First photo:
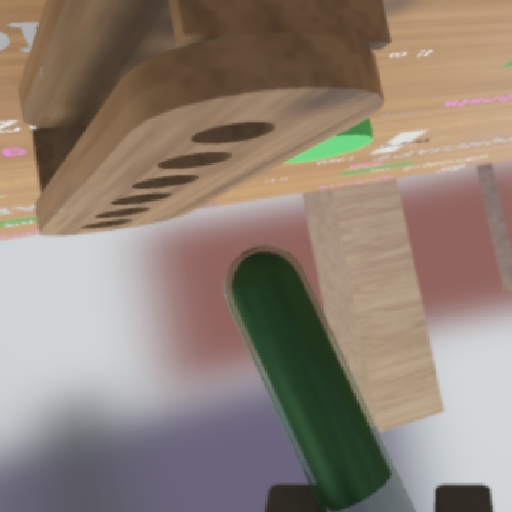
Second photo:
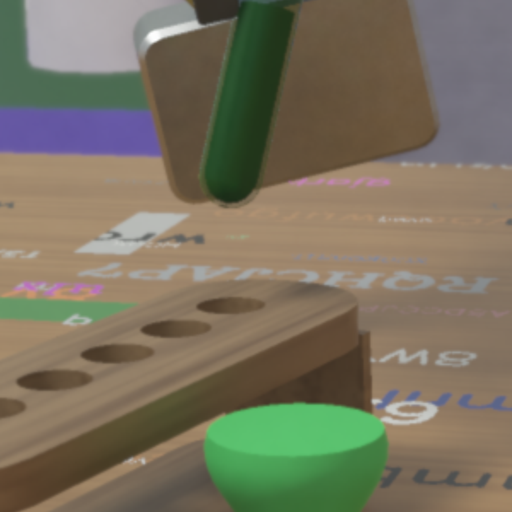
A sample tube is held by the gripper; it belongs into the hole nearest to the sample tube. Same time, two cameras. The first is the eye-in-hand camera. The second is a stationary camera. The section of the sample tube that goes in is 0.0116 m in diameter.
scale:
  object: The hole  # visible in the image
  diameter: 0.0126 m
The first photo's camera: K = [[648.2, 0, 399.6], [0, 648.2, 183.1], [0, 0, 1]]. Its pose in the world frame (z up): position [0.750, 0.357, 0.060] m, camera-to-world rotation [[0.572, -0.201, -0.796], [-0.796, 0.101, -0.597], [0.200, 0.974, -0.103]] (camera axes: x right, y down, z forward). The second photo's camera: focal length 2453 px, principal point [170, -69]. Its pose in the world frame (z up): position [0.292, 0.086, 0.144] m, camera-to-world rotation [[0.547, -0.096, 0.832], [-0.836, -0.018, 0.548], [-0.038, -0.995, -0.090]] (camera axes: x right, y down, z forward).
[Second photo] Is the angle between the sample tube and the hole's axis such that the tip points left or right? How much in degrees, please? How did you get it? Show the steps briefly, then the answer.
Tip at [224, 206]
30 mm back along its center line: [259, 45]
If it were straight, that would be at [218, 42]
The difference has a component of 41.2 px right
At about 5.57 px/mm, that's 41.2 / 5.57 = 7.4 mm
Its back end leans asin(7.4 / 30) = 14° that way, so its tip points left
So: 14 degrees left

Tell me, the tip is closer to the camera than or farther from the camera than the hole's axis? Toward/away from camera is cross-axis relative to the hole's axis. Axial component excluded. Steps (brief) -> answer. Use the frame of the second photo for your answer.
The second photo: tip at [224, 206], hole at [230, 305]
The first photo: tip at [249, 249], hole at [234, 133]
Let g be the gap along the axis, d the offset away from the second photo's camera, and s the offset to the right in the second photo
s ≈ -0.5 mm
In the second photo it looks 17.7 mm out along the axis: 0.97 g + 0.24 d = 17.7
In the first photo it looks 16.9 mm out along the axis: 0.98 g - 0.22 d - 0.03 s = 16.9
Solving: g = 17.7 mm, d = 2.2 mm
So: Farther
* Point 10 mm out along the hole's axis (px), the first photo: [245, 198]
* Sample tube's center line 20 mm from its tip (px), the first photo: [307, 377]
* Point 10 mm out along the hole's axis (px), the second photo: [228, 251]
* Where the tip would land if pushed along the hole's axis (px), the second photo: [227, 303]
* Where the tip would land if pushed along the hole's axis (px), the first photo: [228, 131]
